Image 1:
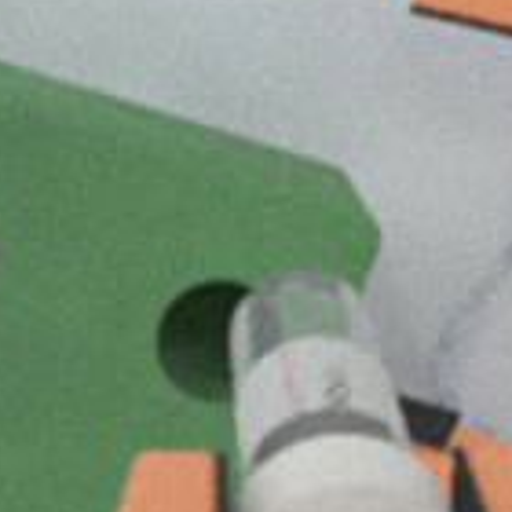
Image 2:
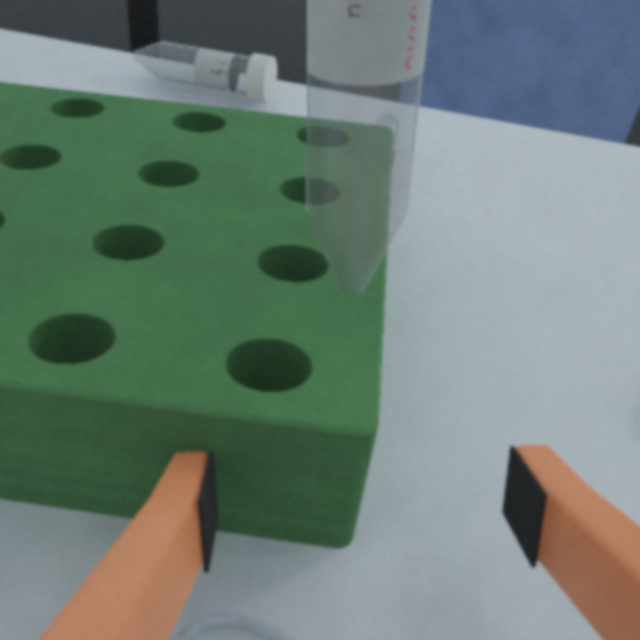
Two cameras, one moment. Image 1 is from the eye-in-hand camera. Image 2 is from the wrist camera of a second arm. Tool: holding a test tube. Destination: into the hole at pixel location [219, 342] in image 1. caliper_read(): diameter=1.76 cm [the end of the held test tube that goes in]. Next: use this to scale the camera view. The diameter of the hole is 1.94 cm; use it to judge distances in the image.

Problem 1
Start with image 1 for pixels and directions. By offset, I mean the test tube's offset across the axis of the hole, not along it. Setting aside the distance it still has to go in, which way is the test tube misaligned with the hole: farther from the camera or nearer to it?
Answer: Nearer
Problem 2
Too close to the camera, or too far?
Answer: Too close.
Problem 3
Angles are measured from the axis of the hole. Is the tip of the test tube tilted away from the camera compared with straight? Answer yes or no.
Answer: no
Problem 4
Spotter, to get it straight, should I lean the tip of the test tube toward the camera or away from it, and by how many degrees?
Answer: Away from the camera, 4°
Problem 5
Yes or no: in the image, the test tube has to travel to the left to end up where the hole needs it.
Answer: Yes
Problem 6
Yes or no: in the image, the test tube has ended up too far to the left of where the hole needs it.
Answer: No
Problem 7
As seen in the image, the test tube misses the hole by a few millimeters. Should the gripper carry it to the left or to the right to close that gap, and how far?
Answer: To the left, 11.7 mm
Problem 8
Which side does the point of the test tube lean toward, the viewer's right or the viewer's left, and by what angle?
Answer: The viewer's right, 2°
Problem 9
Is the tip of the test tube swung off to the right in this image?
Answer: Yes.
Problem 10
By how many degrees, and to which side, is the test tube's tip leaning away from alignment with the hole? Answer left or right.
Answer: 2 degrees, right
